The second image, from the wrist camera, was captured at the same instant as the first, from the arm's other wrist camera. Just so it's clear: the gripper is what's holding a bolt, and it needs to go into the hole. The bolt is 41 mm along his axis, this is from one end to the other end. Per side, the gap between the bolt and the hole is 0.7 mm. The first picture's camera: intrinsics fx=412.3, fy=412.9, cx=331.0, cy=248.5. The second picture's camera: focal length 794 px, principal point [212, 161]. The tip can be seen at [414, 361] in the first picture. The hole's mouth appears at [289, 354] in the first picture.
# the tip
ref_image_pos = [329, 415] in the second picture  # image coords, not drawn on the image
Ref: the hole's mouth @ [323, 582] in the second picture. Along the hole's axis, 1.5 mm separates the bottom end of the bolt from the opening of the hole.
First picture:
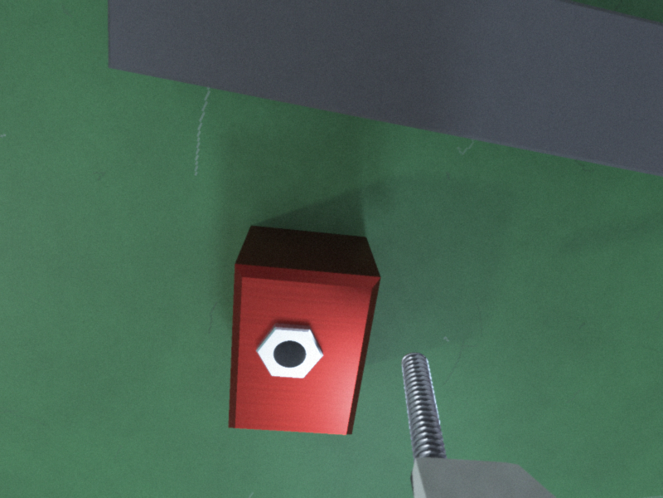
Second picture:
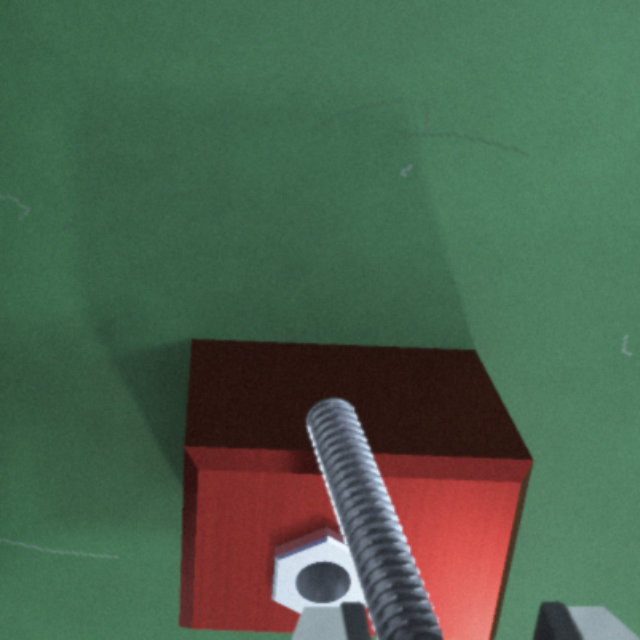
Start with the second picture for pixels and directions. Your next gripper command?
Tilt the bolt's tail end 7 deg left and 7 deg toward the camera, pivoting on its tip. Move the bolt 4.2 mm left and 27.8 mm away from the camera. Then guide it straight in.
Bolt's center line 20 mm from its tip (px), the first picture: [427, 440]
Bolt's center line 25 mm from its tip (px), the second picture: [400, 609]
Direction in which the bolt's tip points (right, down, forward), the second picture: [-0.13, -0.42, 0.90]
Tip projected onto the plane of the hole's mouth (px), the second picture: [328, 407]
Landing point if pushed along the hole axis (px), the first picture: [412, 356]
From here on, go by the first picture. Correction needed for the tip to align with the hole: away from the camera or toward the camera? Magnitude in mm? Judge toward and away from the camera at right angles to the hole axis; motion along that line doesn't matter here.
Toward, 5.7 mm
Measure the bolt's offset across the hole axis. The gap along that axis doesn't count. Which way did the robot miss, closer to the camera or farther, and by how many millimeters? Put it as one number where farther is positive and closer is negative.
+5.7 mm
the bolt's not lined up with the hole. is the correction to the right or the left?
to the left
